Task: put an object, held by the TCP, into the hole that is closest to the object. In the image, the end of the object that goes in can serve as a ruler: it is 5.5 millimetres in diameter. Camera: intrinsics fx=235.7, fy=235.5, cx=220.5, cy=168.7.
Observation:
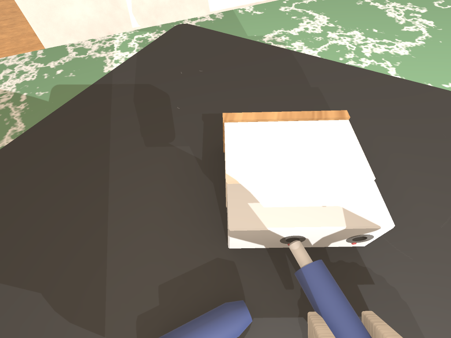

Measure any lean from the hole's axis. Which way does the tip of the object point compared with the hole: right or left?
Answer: Left
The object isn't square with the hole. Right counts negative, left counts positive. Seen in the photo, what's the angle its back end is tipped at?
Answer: -21°
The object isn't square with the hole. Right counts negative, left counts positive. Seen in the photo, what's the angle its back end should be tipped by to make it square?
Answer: 21°
